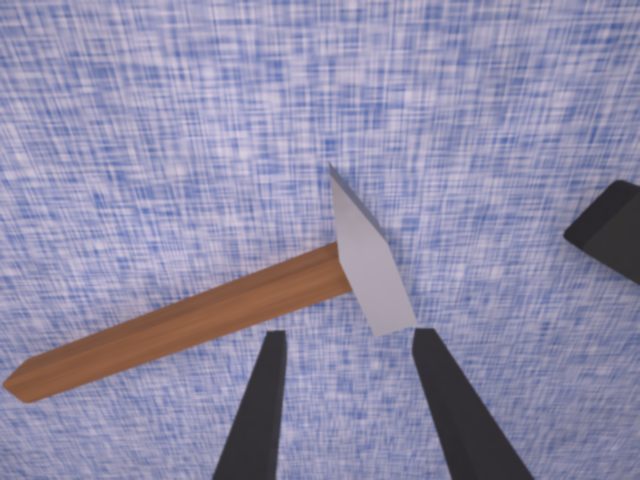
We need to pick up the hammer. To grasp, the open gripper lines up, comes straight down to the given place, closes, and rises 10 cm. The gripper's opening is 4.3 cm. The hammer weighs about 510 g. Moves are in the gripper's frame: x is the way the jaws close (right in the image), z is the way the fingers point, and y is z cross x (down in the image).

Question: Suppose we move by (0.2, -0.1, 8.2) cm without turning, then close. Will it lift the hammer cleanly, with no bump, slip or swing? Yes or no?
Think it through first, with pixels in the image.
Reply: Open fingertips: (302, 232) and (378, 231)
Their height above the table: 0.8 cm
Way in: a finger hits the hammer at (387, 243).
Answer: No

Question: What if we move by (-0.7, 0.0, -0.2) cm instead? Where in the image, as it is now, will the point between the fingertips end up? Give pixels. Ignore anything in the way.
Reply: (328, 345)

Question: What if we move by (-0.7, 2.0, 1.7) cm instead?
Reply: (327, 346)

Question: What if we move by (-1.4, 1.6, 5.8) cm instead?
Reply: (312, 282)

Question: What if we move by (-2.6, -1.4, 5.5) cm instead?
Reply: (285, 233)
